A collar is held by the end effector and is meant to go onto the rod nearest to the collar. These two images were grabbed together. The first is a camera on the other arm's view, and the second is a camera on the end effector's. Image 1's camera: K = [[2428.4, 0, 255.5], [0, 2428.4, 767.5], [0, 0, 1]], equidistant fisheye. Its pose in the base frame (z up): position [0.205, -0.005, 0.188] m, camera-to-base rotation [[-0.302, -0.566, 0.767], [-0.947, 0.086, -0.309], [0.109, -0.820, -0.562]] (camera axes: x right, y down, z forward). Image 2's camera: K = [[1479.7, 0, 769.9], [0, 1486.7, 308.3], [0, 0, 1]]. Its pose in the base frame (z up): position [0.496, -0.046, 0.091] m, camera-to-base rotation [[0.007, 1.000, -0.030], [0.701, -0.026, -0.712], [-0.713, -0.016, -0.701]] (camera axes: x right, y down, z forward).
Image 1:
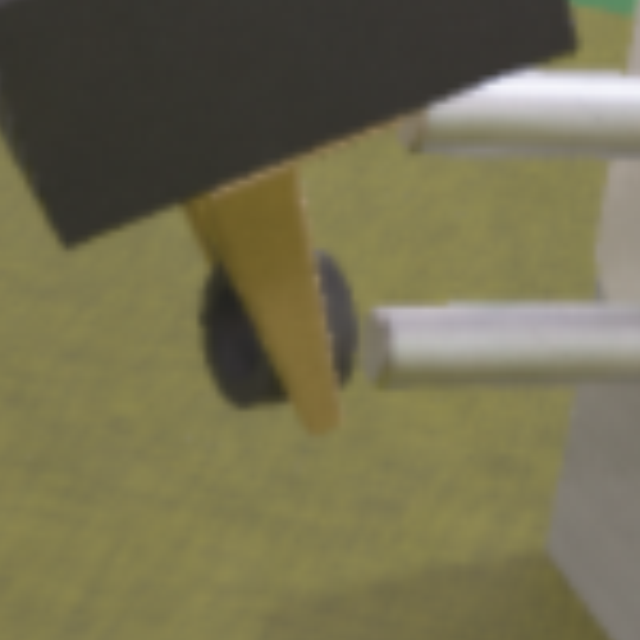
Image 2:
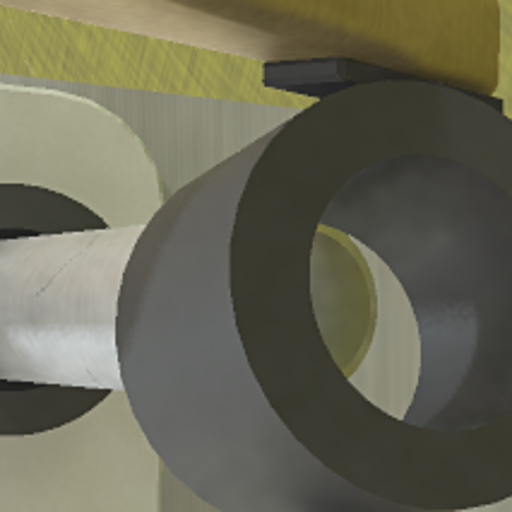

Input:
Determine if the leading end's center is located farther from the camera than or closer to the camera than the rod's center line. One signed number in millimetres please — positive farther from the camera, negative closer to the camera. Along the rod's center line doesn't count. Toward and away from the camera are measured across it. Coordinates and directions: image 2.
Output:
-3.0
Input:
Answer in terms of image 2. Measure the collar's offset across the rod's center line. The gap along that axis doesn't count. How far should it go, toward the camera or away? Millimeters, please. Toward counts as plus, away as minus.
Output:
-3.0 mm
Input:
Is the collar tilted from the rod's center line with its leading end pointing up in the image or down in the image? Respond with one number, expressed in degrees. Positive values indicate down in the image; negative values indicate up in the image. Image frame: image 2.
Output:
11
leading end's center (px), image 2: (310, 342)
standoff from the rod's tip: 7.4 mm
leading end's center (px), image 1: (320, 323)
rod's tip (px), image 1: (371, 347)
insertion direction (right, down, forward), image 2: [-0.70, 0.00, 0.71]
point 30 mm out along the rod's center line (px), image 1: (165, 352)
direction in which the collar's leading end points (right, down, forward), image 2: [-0.69, 0.20, 0.70]
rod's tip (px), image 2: (298, 307)
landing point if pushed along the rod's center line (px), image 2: (250, 340)
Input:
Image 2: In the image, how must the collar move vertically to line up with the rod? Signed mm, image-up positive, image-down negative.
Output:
+2.0 mm
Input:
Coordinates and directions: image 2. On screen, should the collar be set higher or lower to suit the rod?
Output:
higher
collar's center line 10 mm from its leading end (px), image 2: (404, 305)
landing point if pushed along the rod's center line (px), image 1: (370, 322)
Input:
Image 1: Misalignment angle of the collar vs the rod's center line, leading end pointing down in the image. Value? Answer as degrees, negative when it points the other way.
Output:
-5
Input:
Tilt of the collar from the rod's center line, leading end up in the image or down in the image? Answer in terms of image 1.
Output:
up
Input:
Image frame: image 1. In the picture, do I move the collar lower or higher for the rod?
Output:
Move it lower in the picture.
